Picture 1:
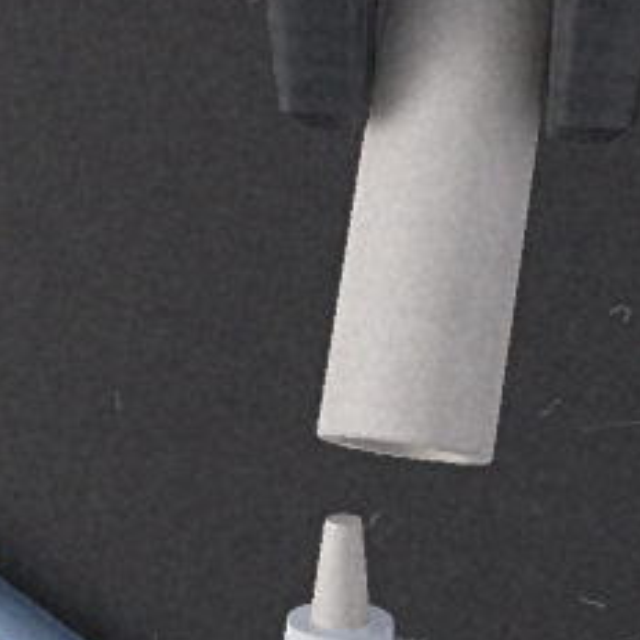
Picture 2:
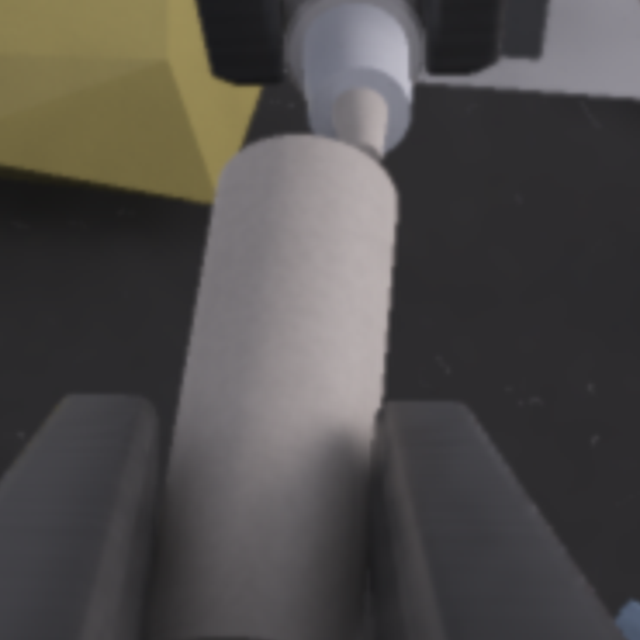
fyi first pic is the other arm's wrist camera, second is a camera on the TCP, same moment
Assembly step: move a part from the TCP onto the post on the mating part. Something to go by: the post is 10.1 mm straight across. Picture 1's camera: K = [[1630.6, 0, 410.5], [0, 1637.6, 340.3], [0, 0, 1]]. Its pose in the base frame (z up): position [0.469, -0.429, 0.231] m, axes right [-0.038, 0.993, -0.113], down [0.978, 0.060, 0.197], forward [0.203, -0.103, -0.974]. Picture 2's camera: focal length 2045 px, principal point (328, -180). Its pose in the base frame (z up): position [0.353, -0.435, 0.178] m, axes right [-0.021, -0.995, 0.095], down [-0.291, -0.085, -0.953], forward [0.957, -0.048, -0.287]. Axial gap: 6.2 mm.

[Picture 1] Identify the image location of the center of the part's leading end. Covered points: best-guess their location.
(403, 450)
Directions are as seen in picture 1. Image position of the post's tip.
(343, 519)
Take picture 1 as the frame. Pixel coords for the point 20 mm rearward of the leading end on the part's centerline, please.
(438, 218)
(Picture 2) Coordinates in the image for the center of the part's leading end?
(306, 195)
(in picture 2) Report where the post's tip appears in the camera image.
(363, 159)
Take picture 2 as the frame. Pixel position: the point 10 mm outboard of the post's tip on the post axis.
(367, 216)
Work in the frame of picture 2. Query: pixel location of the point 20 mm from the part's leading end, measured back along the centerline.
(281, 396)
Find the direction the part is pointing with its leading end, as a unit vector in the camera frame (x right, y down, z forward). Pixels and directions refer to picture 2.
[0.09, -0.60, 0.79]
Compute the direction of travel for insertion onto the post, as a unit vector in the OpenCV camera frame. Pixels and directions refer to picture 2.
[-0.02, -0.30, 0.95]
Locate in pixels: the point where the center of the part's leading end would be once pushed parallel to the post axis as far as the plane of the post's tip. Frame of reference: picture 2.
(306, 160)
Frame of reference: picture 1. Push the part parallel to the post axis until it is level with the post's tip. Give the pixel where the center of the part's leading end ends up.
(401, 521)
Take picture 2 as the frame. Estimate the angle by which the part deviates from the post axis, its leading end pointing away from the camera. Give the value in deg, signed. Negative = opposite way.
-19
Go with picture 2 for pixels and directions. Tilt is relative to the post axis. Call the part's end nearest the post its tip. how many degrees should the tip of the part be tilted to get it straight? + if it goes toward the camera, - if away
-19°
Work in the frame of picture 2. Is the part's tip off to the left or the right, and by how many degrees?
The right, 7°
